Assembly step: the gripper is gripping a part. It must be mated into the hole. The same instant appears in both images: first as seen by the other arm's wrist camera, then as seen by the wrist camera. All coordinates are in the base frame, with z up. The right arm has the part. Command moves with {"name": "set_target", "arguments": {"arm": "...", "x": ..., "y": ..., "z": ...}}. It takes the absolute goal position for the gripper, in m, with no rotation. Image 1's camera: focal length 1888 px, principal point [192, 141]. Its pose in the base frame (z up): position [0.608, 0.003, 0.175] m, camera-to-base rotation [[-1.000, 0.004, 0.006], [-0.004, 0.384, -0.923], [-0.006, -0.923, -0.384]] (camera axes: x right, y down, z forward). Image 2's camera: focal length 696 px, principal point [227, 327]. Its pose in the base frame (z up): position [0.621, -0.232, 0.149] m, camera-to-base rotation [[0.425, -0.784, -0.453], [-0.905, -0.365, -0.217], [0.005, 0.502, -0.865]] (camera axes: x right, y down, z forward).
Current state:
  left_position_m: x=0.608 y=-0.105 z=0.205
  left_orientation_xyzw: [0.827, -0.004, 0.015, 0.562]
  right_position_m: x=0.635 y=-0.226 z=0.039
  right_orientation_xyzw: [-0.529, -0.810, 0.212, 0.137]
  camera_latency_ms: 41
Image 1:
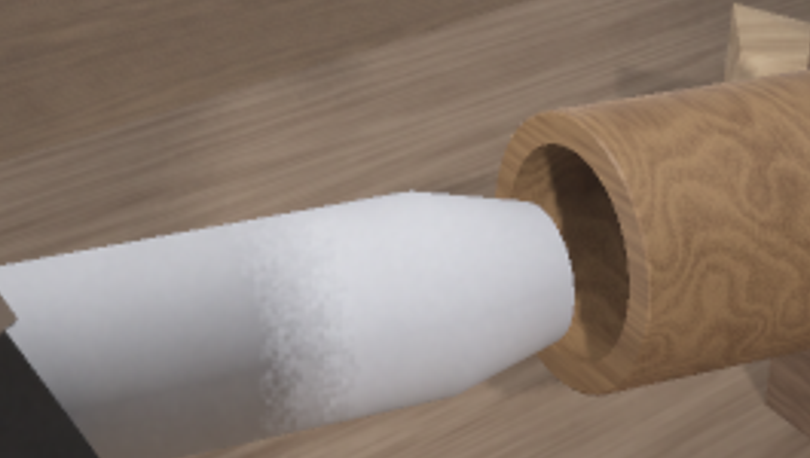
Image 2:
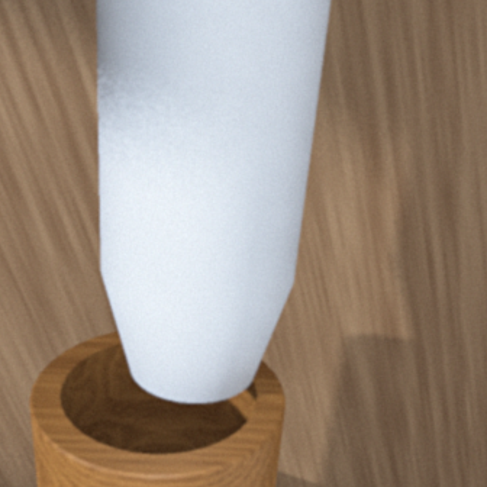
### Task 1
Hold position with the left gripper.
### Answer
{"name": "set_target", "arguments": {"arm": "left", "x": 0.608, "y": -0.105, "z": 0.205}}
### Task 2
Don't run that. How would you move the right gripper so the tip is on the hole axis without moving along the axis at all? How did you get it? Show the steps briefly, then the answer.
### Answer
Now at x=0.635 y=-0.226 z=0.039
Move by x=-0.002 y=0.005 z=0.005
x: 0.635 - 0.002 = 0.633
y: -0.226 + 0.005 = -0.221
z: 0.039 + 0.005 = 0.044
=> {"name": "set_target", "arguments": {"arm": "right", "x": 0.633, "y": -0.221, "z": 0.044}}
